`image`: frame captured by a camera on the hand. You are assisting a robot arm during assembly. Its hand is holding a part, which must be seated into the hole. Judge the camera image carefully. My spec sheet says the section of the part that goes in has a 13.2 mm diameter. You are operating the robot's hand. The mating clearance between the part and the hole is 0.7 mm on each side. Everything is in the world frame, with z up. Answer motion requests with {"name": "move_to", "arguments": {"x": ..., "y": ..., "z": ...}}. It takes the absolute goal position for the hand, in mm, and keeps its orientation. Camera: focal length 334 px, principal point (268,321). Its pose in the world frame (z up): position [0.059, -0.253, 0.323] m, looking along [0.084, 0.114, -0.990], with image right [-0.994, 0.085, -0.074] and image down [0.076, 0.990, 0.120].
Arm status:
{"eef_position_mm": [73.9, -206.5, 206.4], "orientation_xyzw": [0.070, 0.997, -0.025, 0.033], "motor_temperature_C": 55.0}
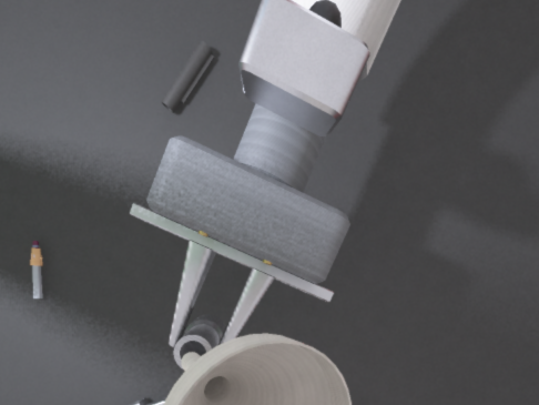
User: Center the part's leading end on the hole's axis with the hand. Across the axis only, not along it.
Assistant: {"name": "move_to", "arguments": {"x": 73.6, "y": -209.2, "z": 206.5}}
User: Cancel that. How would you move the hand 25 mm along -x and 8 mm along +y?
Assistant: {"name": "move_to", "arguments": {"x": 48.9, "y": -198.5, "z": 206.4}}
